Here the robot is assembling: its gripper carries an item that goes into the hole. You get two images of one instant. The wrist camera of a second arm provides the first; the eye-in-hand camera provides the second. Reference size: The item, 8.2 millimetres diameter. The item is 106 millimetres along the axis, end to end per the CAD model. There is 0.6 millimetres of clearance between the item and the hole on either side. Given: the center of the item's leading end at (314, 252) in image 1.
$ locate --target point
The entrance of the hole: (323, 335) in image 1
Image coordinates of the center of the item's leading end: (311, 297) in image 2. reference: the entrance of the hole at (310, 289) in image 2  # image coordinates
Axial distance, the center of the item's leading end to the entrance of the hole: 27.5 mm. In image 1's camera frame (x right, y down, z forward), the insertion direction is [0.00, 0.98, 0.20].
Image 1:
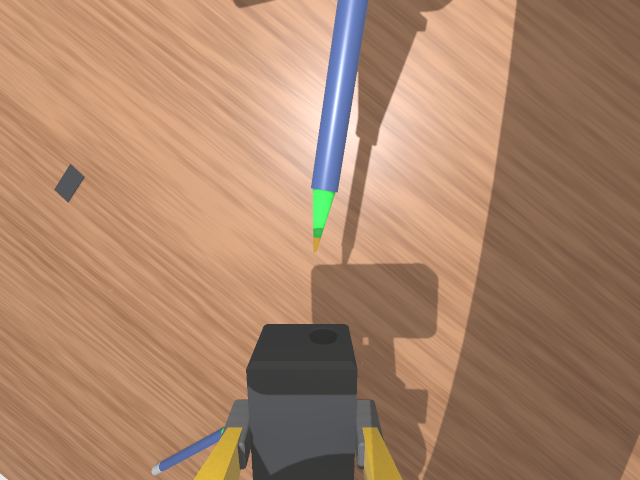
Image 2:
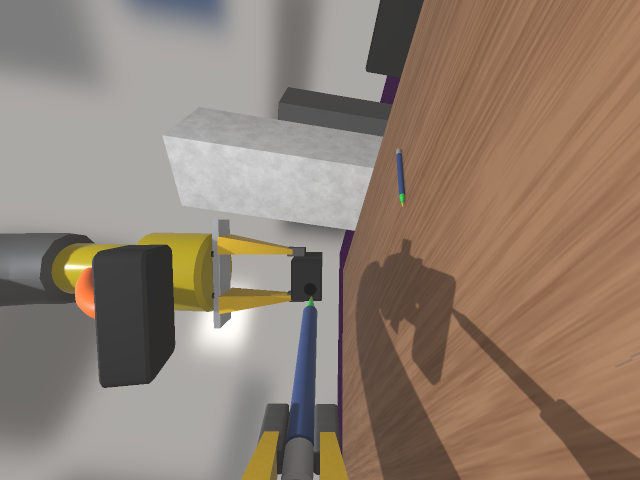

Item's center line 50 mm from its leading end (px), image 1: (341, 79)
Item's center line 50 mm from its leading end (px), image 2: (307, 346)
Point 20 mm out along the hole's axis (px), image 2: (308, 297)
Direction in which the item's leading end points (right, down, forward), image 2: [0.00, -0.23, 0.97]
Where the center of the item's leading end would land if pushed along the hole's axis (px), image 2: (312, 285)
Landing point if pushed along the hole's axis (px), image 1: (315, 332)
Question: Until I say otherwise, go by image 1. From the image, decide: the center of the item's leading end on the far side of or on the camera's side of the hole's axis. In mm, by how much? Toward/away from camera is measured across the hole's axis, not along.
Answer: Far side, 2.0 mm
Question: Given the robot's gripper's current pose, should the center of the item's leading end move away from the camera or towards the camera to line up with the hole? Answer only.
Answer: Towards
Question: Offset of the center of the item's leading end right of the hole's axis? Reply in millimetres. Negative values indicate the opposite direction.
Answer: -2.7
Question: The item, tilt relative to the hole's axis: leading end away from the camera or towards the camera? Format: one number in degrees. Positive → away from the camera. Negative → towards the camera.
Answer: 0
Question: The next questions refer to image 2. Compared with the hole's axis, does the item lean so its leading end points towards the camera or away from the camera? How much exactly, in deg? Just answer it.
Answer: Towards, 8 deg
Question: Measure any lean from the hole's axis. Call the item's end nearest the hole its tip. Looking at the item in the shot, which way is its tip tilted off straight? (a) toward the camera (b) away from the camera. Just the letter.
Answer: a
